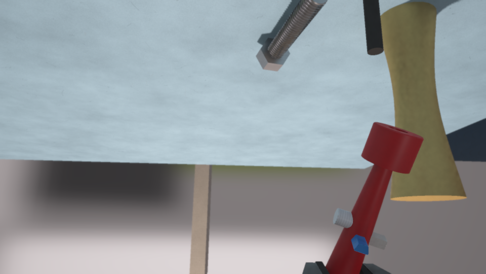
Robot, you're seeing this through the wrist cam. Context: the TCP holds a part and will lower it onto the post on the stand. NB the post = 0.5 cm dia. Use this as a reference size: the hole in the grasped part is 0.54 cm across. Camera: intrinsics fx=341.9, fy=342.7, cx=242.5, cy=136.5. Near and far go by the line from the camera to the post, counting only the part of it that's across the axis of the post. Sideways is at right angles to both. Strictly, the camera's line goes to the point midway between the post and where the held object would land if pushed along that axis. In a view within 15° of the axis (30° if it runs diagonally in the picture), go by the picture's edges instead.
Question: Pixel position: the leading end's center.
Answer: [398, 129]
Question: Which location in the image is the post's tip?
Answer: [375, 51]
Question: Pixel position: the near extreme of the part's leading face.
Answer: [394, 130]
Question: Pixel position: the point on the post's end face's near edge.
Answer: [374, 47]
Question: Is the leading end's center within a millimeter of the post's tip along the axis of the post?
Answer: No
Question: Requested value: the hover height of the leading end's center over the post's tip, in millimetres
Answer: 29
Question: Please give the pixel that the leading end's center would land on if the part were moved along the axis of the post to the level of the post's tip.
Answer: [388, 38]
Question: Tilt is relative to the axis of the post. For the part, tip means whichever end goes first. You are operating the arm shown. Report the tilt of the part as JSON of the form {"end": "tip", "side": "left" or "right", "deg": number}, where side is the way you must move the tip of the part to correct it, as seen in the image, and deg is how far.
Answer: {"end": "tip", "side": "left", "deg": 25}
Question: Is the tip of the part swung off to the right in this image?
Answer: Yes.
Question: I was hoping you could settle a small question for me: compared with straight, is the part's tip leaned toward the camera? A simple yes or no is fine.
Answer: Yes
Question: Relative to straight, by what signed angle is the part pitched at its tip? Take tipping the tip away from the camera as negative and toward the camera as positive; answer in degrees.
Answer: +21°
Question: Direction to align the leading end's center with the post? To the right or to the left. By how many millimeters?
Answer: 4 mm left
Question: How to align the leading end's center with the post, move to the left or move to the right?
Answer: Left
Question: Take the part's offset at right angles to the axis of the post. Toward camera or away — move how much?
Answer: 7 mm away from the camera.
